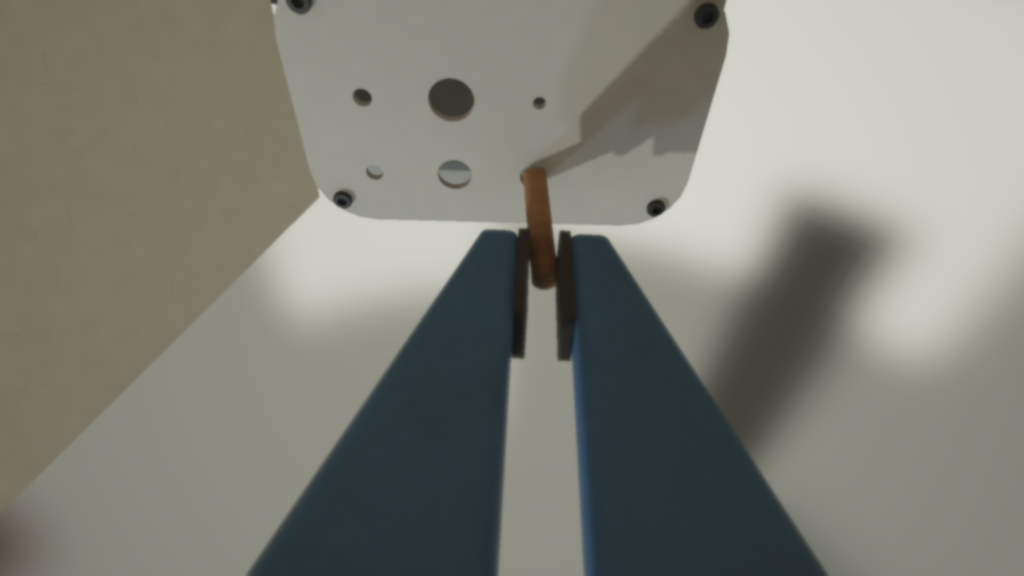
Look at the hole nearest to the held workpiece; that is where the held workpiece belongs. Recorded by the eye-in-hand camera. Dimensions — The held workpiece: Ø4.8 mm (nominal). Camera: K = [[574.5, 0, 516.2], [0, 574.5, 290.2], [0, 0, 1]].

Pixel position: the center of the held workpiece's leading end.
(534, 174)

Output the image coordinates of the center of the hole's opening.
(534, 177)

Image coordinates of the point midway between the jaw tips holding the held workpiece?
(542, 250)

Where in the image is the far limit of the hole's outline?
(534, 187)

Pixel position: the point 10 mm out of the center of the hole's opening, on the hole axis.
(535, 206)

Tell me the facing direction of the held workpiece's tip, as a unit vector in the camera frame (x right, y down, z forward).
[-0.05, -0.79, 0.61]

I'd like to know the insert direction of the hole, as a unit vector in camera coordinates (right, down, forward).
[-0.01, -0.72, 0.70]

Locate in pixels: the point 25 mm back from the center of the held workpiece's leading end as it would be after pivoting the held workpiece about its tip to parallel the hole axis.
(538, 256)

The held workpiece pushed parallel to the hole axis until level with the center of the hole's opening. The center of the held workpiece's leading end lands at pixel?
(534, 173)

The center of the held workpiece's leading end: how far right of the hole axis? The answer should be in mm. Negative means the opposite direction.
+0.1

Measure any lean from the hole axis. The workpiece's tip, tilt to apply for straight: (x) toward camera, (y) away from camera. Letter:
y

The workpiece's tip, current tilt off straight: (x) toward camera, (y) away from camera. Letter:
x

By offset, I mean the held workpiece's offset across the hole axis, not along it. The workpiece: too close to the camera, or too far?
Too close

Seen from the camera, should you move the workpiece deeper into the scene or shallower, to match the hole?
Deeper

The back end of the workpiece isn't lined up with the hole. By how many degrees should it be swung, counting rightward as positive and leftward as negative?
-2°
